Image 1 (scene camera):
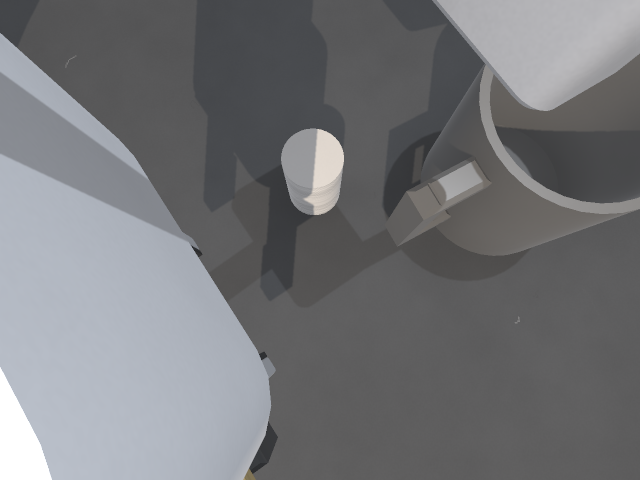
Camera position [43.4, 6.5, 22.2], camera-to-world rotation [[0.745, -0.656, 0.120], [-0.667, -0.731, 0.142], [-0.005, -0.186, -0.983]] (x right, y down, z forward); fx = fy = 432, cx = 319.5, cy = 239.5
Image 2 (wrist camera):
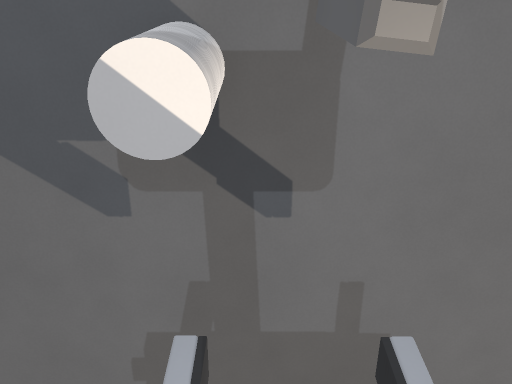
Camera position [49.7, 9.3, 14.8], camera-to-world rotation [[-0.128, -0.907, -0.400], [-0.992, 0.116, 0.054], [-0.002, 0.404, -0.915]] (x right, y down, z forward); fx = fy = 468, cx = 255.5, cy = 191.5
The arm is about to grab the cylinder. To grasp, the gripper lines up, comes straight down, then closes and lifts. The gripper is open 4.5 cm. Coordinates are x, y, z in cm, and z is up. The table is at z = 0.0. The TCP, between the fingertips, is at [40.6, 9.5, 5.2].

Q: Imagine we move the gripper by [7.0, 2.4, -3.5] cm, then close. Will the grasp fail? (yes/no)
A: no

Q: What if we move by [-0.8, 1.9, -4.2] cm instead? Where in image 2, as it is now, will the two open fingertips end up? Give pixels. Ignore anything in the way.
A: [170, 291] and [296, 292]

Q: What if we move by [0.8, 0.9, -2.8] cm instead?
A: [184, 275] and [327, 276]

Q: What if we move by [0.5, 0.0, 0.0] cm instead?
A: [205, 341] and [376, 342]
